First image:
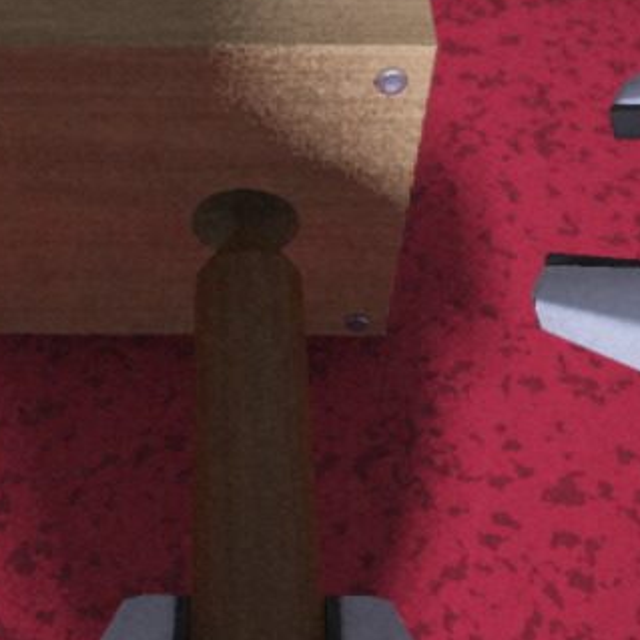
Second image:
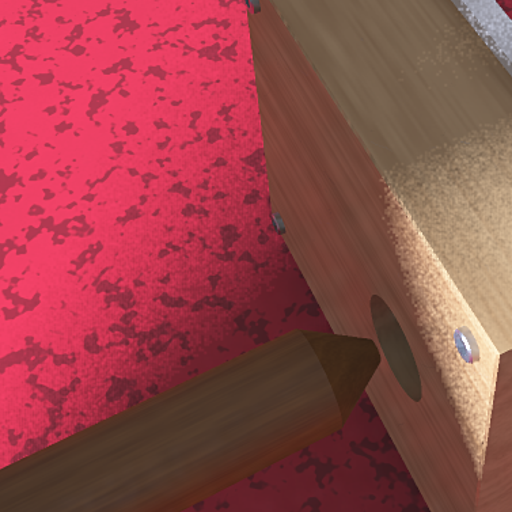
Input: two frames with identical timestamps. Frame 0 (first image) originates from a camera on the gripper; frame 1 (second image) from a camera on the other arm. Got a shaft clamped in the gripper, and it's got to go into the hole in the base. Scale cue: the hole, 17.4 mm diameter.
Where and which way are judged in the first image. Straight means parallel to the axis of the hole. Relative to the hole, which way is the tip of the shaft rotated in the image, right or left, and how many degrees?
Left, 2 degrees

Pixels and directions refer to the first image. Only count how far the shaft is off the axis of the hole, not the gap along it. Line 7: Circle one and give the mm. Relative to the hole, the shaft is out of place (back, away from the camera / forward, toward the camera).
Forward, toward the camera, 3 mm

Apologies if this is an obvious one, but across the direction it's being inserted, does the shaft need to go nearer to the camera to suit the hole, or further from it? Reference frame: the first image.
further

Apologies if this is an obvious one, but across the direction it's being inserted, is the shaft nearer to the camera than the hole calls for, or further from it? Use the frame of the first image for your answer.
nearer
